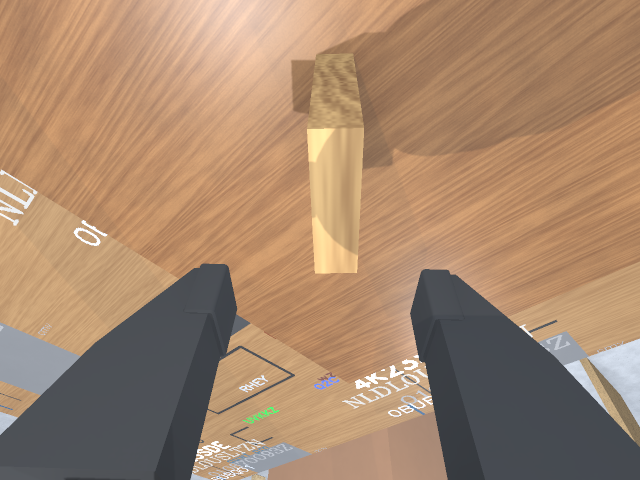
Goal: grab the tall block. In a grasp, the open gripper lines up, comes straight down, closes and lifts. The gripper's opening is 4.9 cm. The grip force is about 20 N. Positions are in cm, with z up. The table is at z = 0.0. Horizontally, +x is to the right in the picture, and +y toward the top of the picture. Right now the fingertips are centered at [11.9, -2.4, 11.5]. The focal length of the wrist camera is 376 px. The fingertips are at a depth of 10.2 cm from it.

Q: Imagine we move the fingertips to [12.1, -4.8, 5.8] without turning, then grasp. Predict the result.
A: It's held firmly, and lifts cleanly.
